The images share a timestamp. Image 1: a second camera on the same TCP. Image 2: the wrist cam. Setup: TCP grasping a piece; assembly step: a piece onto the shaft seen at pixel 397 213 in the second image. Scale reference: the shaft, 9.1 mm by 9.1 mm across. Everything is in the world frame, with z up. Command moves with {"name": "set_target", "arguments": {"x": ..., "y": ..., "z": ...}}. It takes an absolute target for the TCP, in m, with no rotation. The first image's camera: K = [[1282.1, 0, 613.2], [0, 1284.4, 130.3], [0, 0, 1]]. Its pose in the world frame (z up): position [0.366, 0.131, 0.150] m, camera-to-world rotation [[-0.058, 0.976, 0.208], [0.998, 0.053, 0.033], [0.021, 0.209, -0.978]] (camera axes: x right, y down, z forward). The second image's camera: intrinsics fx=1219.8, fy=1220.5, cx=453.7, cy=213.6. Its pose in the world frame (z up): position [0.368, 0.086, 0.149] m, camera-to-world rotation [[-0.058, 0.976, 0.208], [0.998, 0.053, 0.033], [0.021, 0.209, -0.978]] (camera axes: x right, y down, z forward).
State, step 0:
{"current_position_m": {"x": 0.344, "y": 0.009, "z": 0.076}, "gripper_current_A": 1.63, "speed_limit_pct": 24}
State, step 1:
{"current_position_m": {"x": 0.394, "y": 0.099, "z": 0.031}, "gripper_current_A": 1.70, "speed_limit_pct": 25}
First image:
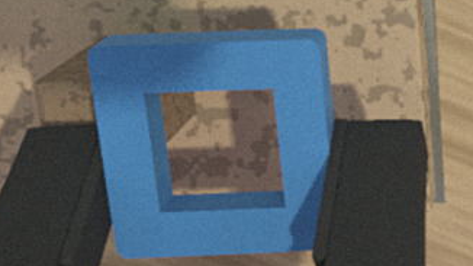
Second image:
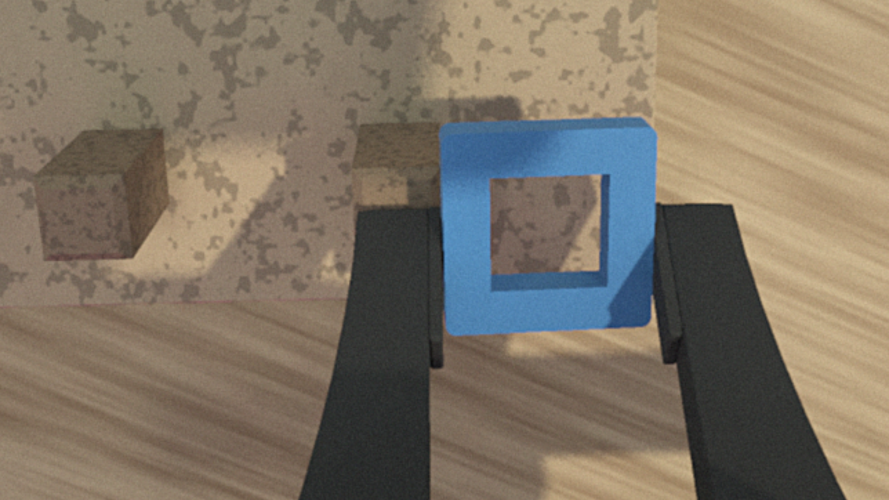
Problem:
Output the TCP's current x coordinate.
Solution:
0.394

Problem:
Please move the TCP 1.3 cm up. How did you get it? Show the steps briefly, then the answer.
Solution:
Now at {"x": 0.394, "y": 0.099, "z": 0.031}
Move by {"x": 0.000, "y": 0.000, "z": 0.013}
x: 0.394 + 0.000 = 0.394
y: 0.099 + 0.000 = 0.099
z: 0.031 + 0.013 = 0.044
Final answer: {"name": "set_target", "arguments": {"x": 0.394, "y": 0.099, "z": 0.044}}

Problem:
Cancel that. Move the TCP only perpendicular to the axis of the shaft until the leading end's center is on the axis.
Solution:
{"name": "set_target", "arguments": {"x": 0.395, "y": 0.085, "z": 0.031}}
